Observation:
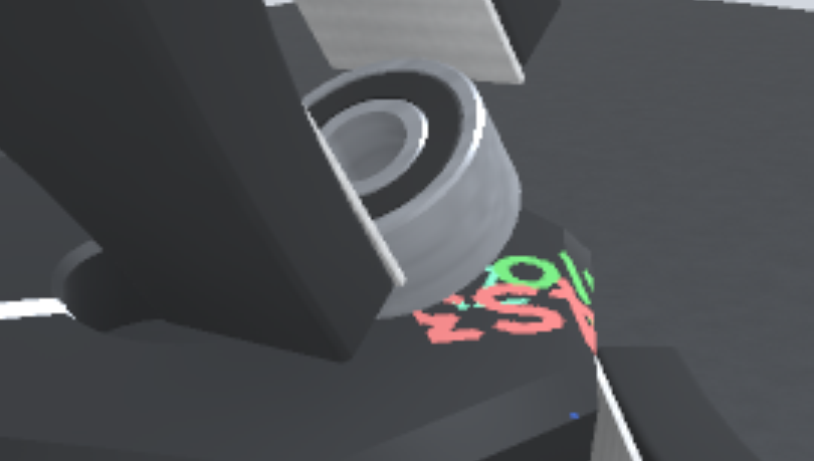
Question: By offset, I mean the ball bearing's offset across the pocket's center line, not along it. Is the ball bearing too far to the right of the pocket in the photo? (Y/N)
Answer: Y
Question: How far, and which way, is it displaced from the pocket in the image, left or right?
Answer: 16 mm right
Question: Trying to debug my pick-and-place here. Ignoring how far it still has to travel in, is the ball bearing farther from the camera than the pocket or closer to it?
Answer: Closer
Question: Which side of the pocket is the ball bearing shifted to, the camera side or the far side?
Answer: The camera side, 1 mm.
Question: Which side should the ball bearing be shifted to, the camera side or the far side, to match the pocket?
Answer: The far side, 1 mm.
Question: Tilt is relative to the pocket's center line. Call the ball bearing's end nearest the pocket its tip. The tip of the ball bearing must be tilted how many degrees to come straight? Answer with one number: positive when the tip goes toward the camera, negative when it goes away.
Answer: +20°
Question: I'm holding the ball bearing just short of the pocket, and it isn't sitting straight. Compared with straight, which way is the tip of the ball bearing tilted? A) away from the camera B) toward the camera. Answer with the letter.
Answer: A
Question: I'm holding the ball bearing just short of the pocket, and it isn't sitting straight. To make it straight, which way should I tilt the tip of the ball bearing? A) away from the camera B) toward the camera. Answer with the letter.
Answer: B
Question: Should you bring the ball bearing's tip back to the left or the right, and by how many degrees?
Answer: The left, 26°
